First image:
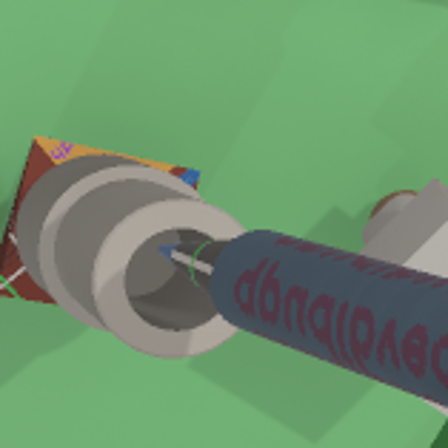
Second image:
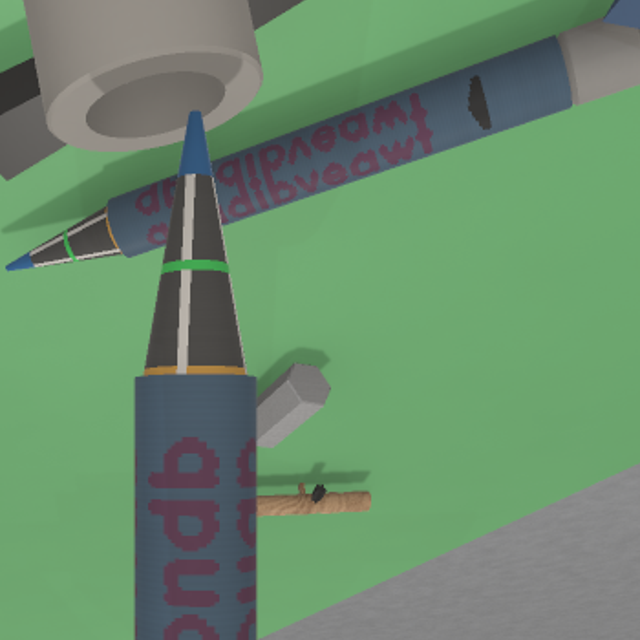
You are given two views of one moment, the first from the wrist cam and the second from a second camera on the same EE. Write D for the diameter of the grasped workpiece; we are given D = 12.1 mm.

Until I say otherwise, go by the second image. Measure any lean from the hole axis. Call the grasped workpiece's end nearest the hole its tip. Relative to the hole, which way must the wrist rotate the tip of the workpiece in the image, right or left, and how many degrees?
Left, 11 degrees
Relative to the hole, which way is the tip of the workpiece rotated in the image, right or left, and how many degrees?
Right, 11 degrees
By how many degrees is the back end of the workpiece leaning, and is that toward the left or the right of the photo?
11°, toward the left.
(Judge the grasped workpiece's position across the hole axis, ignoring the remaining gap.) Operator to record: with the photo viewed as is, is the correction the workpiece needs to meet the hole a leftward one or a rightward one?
Leftward
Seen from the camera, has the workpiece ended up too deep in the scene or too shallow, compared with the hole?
Too deep
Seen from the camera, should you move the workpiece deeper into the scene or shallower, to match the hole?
Shallower
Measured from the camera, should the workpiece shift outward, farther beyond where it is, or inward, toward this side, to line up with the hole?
Inward
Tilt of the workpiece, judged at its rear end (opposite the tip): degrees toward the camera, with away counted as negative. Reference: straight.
-3°
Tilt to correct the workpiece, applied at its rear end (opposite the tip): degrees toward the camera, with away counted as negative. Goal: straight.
3°
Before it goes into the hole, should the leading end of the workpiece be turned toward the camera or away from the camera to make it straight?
away
